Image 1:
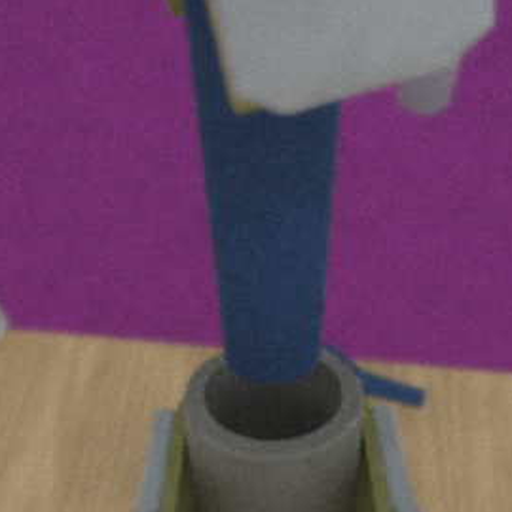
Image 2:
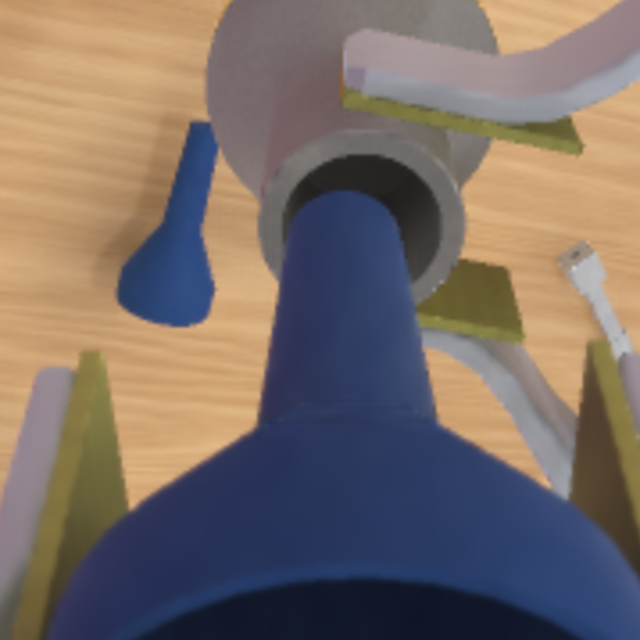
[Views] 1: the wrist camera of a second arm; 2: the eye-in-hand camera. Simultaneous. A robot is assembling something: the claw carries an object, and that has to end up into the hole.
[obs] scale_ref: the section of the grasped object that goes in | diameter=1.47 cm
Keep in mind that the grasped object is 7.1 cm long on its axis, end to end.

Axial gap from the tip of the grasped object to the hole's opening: 4.3 mm
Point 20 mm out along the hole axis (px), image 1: [270, 248]

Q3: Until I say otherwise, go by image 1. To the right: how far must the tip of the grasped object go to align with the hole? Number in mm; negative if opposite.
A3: 0.0

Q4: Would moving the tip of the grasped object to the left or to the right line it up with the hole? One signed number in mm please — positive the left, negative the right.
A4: 0.0
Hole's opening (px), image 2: [361, 229]
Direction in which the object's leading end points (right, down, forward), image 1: [0.02, 0.82, 0.57]
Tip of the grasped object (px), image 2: [343, 243]
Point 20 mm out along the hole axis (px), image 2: [366, 320]
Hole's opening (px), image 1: [273, 391]

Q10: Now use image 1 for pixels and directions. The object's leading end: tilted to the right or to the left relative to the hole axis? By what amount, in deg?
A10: 0 degrees
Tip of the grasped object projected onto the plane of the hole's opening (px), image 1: [272, 380]
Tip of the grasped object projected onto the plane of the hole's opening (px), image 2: [343, 225]
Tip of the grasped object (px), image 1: [272, 353]
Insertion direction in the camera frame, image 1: [0.02, 0.82, 0.57]

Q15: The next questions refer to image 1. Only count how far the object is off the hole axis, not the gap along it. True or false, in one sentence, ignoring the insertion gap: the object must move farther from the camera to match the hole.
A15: False, it must not move farther from the camera.

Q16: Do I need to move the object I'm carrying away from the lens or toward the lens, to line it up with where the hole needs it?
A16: I need to move it toward the lens.
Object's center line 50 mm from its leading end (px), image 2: [350, 566]
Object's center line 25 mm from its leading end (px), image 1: [268, 157]
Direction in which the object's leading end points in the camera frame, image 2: [-0.01, -0.39, 0.92]
